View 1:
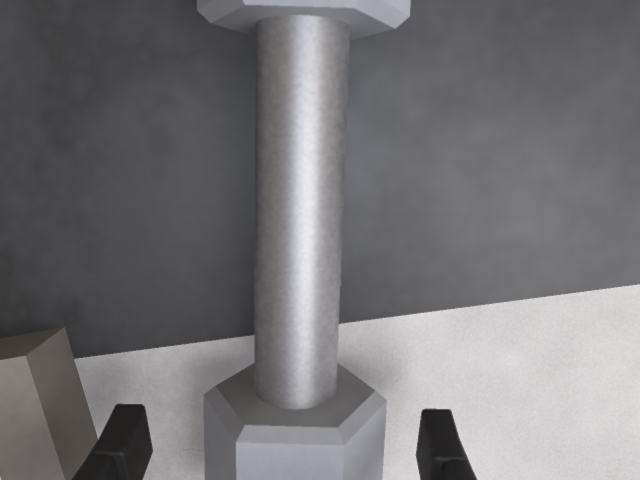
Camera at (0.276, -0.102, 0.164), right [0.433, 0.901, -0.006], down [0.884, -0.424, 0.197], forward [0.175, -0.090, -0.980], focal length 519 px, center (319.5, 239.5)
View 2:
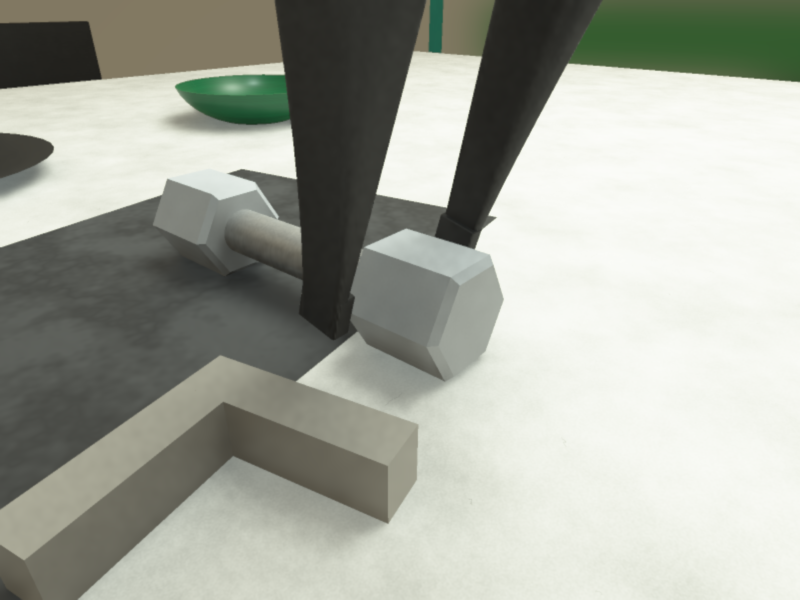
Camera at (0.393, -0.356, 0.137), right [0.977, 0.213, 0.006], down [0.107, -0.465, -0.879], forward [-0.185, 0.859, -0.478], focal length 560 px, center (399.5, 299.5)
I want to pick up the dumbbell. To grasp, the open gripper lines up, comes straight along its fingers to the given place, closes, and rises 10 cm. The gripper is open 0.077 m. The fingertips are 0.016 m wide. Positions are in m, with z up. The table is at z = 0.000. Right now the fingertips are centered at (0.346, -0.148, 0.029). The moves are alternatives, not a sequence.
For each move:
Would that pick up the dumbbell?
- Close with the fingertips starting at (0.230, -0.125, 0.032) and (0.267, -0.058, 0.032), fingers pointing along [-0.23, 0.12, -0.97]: No
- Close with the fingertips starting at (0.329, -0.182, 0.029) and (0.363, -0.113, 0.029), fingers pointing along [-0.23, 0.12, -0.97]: No
